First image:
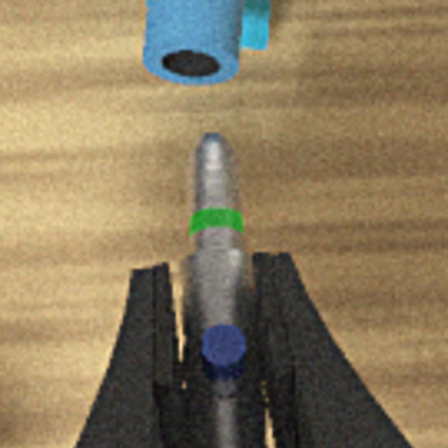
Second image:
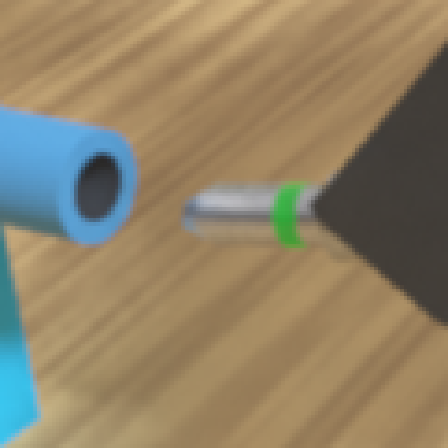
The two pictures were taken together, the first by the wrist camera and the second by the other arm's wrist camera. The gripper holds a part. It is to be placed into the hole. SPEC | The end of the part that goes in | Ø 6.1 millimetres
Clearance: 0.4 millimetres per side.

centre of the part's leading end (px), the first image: x=211, y=138
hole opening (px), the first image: x=190, y=64
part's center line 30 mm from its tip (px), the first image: x=224, y=387
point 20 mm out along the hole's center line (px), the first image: x=176, y=229
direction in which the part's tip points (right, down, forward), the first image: [-0.04, -0.92, 0.39]
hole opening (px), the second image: x=98, y=187
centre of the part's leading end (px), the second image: x=192, y=214
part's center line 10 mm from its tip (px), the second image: x=285, y=215
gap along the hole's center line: 8.0 mm
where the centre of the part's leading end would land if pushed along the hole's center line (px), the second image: x=122, y=199
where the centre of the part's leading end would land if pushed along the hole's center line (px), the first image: x=216, y=76
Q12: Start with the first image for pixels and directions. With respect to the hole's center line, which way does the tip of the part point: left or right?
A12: left
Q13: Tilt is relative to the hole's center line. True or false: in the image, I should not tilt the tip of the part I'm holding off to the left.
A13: True
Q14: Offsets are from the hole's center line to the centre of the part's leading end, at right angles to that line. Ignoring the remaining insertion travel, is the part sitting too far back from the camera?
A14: Yes.
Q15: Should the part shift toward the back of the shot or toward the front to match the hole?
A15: Toward the front
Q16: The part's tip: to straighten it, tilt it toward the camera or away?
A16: Toward, by 8°.
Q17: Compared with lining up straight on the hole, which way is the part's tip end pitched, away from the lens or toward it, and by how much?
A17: Away from the lens, 8°
